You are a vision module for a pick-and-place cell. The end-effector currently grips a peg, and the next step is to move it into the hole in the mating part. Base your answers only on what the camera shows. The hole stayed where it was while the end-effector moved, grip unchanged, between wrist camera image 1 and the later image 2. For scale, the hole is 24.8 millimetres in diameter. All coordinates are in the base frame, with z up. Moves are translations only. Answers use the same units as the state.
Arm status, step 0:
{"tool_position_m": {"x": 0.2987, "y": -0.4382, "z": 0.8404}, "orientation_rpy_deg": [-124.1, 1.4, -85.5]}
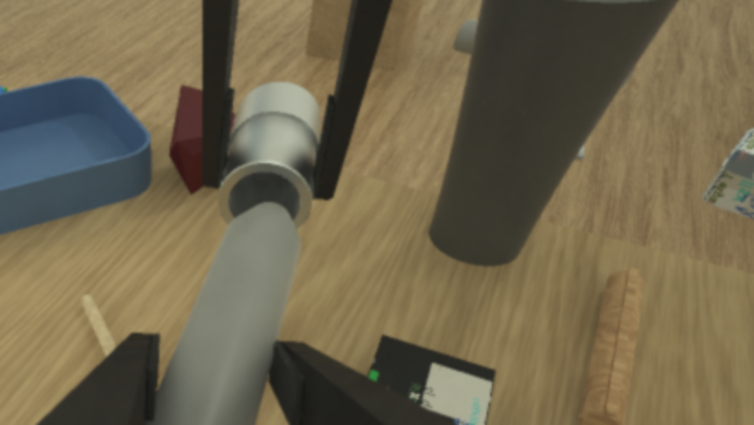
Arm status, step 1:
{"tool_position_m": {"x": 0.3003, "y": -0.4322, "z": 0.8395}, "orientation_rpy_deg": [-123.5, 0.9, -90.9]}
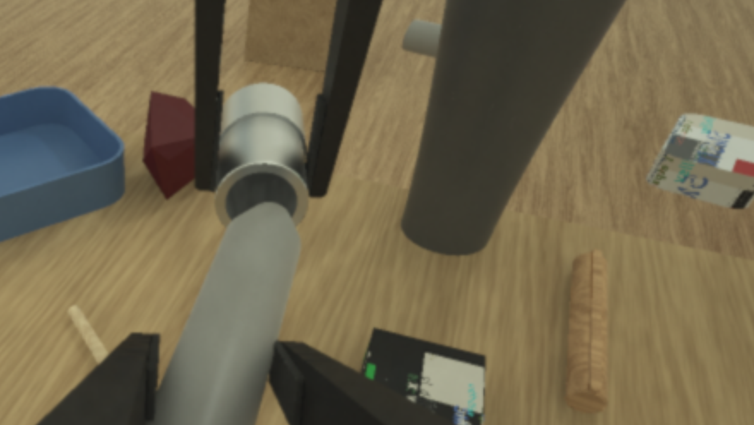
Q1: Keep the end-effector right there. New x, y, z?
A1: {"x": 0.3003, "y": -0.4322, "z": 0.8395}

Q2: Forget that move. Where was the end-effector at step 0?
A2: {"x": 0.2987, "y": -0.4382, "z": 0.8404}

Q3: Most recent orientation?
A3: [-123.5, 0.9, -90.9]
